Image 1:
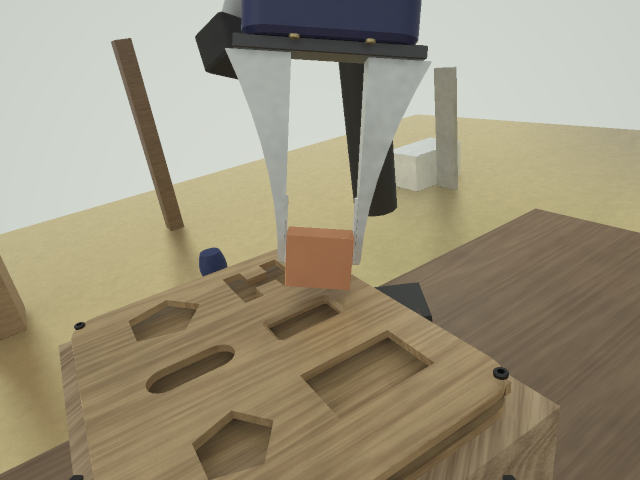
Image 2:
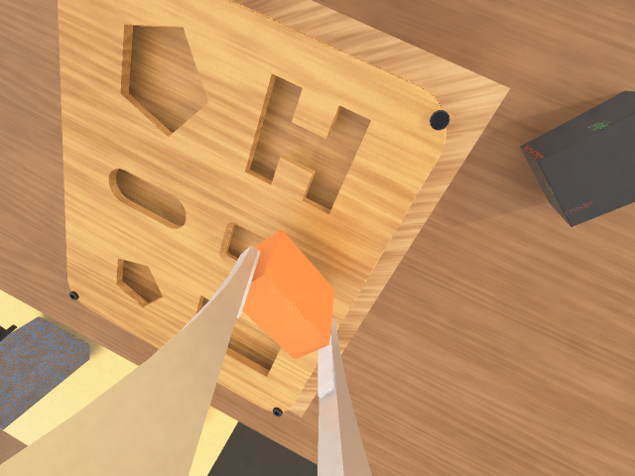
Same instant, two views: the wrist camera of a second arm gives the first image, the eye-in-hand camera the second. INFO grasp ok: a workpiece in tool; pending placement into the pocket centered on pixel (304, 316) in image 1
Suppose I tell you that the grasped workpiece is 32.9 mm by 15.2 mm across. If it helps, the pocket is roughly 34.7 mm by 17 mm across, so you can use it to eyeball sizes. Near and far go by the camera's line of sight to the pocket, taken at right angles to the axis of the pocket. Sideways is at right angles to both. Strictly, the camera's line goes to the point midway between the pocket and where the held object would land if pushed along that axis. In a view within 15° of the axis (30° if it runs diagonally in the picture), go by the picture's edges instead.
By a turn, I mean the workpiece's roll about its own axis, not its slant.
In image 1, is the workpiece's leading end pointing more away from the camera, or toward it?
away
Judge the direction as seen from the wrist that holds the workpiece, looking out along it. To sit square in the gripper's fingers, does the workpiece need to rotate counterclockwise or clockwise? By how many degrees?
6° counterclockwise
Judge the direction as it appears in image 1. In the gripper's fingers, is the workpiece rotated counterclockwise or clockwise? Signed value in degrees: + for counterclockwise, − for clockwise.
-6
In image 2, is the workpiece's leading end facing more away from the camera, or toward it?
away
